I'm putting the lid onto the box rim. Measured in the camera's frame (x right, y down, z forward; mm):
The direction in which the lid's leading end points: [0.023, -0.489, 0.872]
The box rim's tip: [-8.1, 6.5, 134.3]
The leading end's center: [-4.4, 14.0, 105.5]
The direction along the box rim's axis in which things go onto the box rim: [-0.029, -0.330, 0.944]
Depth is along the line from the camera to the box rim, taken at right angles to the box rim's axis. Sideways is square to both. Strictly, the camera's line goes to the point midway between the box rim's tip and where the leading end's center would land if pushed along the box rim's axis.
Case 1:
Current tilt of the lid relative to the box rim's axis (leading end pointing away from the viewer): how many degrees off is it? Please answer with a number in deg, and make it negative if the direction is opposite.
-10

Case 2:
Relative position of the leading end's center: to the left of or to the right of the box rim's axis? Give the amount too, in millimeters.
right, 2.7 mm

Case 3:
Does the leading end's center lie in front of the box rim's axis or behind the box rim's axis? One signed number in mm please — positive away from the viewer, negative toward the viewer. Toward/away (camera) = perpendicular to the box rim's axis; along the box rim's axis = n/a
-2.6

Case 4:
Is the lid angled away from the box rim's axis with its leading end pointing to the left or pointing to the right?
right
